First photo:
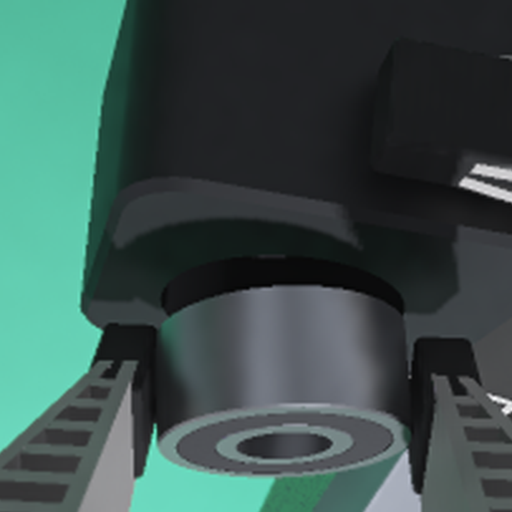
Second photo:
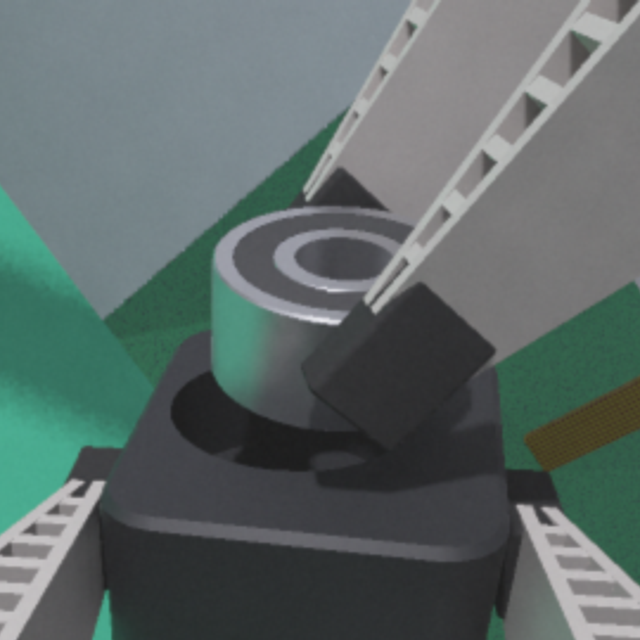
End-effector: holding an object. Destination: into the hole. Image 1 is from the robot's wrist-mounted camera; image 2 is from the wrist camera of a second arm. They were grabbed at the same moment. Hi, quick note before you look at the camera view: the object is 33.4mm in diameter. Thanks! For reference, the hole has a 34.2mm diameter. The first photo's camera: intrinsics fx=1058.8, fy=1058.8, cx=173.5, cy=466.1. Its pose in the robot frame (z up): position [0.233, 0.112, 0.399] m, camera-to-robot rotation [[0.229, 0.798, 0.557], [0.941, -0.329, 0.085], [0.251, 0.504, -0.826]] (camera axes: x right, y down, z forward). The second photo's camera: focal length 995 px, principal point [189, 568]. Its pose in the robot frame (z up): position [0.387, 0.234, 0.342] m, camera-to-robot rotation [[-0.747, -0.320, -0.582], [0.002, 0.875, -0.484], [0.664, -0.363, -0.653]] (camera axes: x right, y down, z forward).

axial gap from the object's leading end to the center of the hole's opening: 7 mm
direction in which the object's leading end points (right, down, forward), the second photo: [0.00, 0.74, 0.67]
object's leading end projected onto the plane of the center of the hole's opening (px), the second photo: [329, 406]

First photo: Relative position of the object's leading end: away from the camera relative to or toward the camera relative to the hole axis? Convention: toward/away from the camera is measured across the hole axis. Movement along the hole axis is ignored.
toward

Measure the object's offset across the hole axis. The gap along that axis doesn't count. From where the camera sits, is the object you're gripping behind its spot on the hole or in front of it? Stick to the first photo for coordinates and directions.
In front
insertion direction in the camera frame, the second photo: [0.02, 0.80, 0.60]
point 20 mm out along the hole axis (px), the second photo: [298, 269]

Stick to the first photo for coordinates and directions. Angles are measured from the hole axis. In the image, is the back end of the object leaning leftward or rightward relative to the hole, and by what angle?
Rightward, 6°

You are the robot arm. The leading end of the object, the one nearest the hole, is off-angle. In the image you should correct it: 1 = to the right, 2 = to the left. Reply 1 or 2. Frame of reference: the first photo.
1
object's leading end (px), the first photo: [279, 338]
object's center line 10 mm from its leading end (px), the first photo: [282, 409]
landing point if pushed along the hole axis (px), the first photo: [281, 292]
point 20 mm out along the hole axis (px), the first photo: [273, 445]
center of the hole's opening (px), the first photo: [281, 308]
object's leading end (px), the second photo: [332, 362]
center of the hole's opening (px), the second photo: [291, 408]
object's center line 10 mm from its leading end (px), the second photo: [340, 295]

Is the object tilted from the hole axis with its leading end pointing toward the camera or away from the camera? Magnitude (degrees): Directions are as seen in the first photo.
1° away

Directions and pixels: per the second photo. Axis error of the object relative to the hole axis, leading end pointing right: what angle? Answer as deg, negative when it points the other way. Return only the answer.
-2

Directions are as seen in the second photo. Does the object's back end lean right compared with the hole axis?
yes

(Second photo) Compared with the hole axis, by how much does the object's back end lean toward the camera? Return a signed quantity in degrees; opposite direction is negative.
+5
